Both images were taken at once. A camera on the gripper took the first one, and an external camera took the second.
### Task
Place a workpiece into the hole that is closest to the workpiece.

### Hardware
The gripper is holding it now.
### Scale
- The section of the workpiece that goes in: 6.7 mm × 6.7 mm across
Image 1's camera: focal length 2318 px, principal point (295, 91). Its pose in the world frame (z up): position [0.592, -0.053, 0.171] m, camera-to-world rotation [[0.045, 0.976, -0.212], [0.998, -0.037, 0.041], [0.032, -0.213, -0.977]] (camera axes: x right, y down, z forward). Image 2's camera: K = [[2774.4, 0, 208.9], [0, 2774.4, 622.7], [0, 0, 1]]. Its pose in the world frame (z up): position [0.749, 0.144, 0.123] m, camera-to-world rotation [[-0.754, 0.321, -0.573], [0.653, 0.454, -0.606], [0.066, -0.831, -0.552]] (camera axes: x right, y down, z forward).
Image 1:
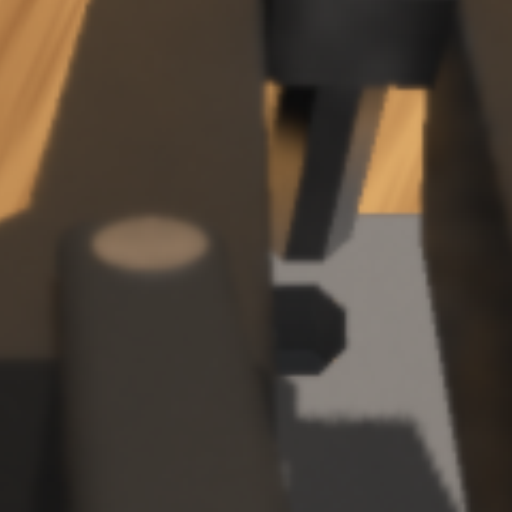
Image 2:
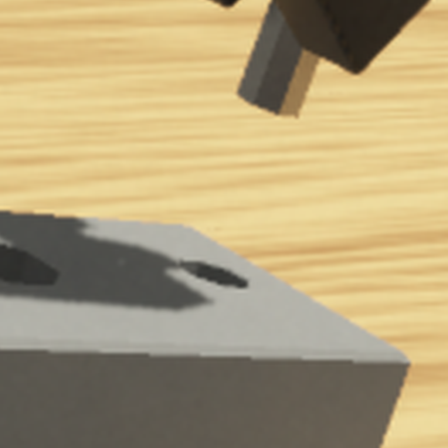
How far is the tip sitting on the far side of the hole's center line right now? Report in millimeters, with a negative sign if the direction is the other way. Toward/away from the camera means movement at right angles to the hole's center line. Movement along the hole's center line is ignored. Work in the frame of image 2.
0.1
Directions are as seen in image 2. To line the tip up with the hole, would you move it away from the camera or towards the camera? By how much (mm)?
0.1 mm towards
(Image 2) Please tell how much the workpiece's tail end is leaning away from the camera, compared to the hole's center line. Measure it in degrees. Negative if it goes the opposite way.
-2.7
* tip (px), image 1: (302, 218)
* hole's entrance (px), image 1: (296, 329)
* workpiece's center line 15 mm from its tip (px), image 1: (324, 112)
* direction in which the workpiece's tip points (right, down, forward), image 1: [-0.09, 0.50, 0.86]
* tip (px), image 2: (267, 103)
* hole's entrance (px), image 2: (213, 272)
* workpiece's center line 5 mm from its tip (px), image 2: (284, 57)
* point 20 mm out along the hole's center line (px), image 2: (271, 88)
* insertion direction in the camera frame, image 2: [-0.30, 0.89, 0.36]
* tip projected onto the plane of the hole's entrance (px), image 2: (213, 272)
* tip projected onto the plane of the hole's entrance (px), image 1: (296, 327)
